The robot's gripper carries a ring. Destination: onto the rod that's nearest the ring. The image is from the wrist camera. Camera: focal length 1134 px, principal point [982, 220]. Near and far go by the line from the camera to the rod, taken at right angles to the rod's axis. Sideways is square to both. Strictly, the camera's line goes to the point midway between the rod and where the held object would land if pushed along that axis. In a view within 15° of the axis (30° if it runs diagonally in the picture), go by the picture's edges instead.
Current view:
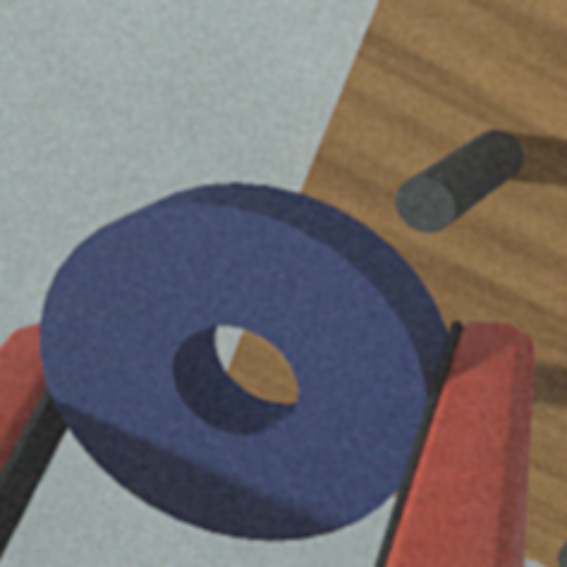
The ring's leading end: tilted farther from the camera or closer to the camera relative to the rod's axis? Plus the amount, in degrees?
Closer, 0.1°
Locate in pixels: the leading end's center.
[275, 351]
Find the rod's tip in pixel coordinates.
[425, 205]
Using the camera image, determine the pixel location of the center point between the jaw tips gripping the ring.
[281, 329]
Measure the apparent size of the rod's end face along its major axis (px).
63 px
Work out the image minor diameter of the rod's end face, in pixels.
53 px
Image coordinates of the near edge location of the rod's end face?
[446, 189]
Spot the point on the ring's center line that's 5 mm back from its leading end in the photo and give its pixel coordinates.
[248, 372]
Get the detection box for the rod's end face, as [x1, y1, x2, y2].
[394, 177, 455, 232]
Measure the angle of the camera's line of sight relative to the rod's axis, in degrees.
31.6°
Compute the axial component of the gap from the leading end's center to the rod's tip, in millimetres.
42.7 mm
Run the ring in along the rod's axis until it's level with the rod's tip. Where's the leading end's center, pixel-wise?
[445, 222]
